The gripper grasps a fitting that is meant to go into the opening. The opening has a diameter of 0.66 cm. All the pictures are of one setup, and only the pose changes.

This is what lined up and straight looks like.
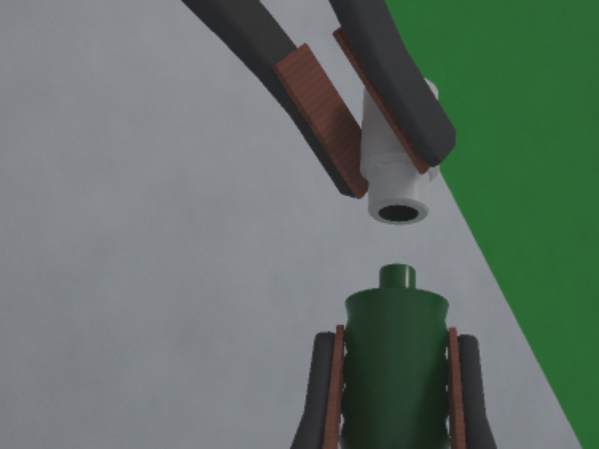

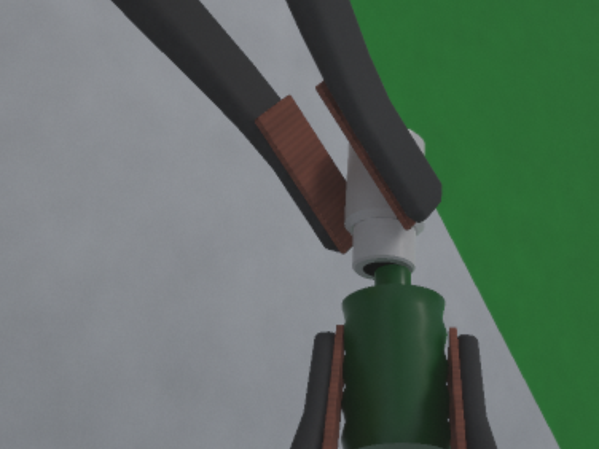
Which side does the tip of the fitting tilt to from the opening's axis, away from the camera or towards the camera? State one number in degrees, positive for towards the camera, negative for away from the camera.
-3
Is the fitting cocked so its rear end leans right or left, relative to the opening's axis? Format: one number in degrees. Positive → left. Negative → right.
-2
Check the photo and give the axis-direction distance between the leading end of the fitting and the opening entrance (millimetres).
0.3 mm

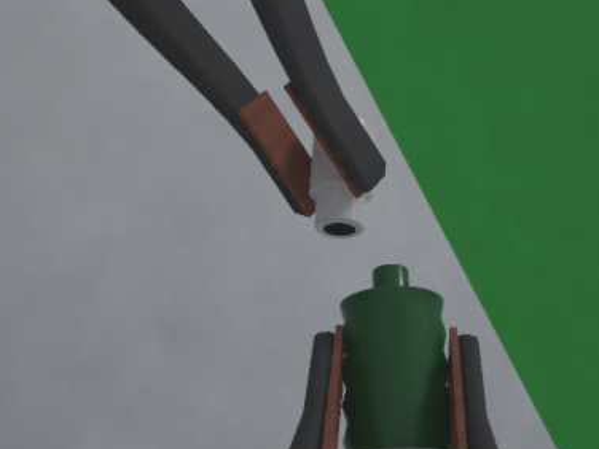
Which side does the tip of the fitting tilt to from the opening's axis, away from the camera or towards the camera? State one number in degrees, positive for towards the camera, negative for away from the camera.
-2
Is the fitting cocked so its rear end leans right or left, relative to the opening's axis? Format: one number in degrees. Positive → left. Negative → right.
-4
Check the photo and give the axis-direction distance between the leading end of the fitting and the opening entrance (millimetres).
21.3 mm

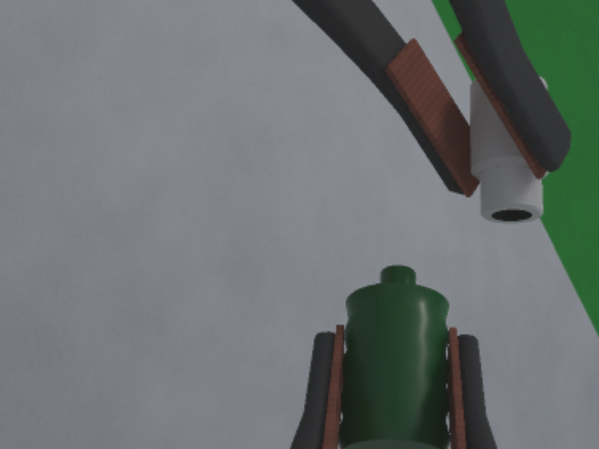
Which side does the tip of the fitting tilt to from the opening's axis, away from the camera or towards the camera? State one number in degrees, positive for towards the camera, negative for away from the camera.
-14
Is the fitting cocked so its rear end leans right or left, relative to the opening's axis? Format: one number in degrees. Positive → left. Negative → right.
0
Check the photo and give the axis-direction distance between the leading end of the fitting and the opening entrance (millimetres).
9.9 mm

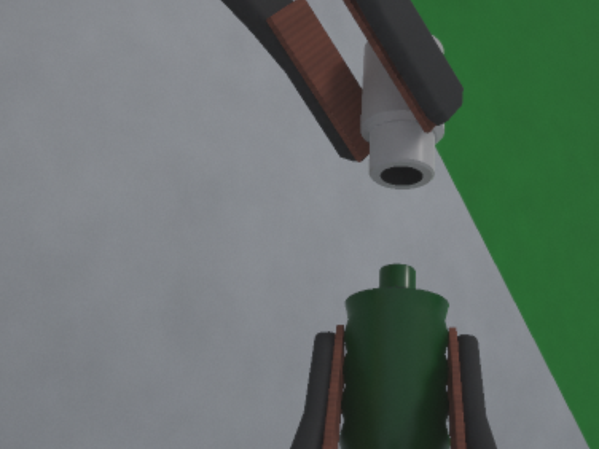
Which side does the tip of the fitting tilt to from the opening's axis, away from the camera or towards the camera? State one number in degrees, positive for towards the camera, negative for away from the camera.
0
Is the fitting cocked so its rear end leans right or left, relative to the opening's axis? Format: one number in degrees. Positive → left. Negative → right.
0
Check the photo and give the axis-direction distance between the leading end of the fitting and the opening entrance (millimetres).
11.0 mm
